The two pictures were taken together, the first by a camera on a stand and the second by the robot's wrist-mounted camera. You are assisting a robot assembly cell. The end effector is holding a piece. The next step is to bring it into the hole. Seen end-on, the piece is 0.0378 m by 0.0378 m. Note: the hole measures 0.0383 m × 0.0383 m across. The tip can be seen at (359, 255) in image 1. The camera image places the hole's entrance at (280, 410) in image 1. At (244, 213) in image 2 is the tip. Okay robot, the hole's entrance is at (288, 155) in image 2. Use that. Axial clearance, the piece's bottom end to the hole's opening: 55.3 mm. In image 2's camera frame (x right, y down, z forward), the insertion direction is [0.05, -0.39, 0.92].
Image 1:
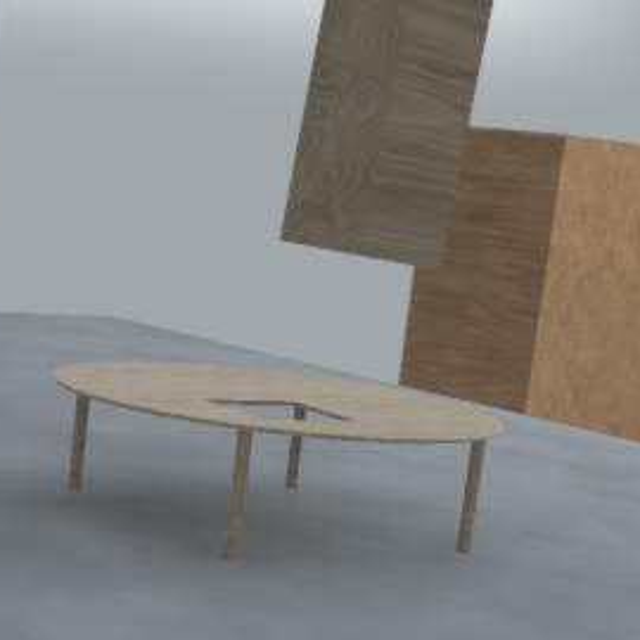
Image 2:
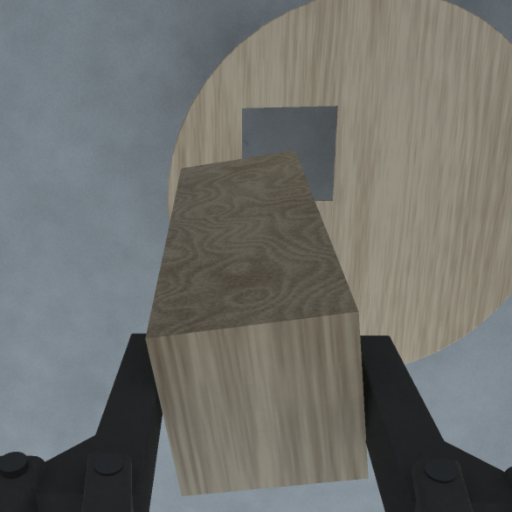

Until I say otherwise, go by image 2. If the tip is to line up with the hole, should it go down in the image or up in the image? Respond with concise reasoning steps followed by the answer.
Tip at (244, 213), hole at (288, 155)
Gap along the axis ≈ 55.3 mm
Pushed straight in, it lands at (241, 181)
Its miss has a component of 26.4 px down in the image
Scale that way ≈ 2.42 px/mm
Offset = 26.4 / 2.42 = 10.9 mm
So: Up
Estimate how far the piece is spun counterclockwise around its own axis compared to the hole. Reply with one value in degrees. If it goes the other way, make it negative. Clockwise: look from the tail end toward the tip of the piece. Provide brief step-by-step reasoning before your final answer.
Across its tip, its midline runs from (190, 221) to (300, 205)
Matched to the hole, that would run from (189, 214) to (300, 212)
So it's rolled about 8° counterclockwise
So: 8
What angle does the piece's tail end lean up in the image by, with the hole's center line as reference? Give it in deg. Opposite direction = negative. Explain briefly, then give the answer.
Tip at (244, 213)
50 mm back along its center line: (250, 273)
If it were straight, that would be at (249, 258)
The difference has a component of 15.2 px down in the image
At about 3.47 px/mm, that's 15.2 / 3.47 = 4.4 mm
Its tail end leans asin(4.4 / 50) = 5° that way, so its tip points up in the image
So: -5
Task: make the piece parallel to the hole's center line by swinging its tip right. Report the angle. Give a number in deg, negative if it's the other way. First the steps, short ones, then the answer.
Tip at (244, 213)
50 mm back along its center line: (250, 273)
If it were straight, that would be at (249, 258)
The difference has a component of 1.2 px right
At about 3.66 px/mm, that's 1.2 / 3.66 = 0.3 mm
Its tail end leans asin(0.3 / 50) = 0° that way
So: 0
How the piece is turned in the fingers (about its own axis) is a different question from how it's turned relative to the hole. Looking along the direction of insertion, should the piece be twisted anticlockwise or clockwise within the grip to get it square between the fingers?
clockwise
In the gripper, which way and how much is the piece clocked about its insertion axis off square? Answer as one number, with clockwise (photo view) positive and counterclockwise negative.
-9°
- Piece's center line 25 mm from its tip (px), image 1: (374, 179)
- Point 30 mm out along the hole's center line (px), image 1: (290, 322)
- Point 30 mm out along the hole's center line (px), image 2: (295, 168)
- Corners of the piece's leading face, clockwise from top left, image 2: (181, 168), (294, 150), (305, 256), (199, 270)
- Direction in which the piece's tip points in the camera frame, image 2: [0.05, -0.47, 0.88]
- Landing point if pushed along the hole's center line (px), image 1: (338, 420)
